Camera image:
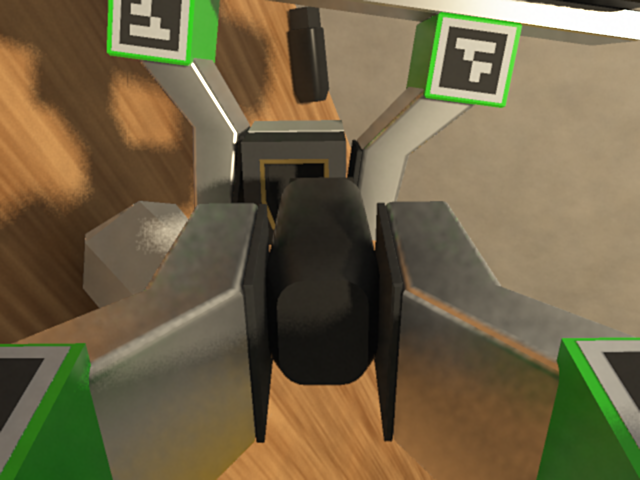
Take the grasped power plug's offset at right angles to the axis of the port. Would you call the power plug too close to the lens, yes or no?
Yes

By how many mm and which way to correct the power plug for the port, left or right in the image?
6 mm left
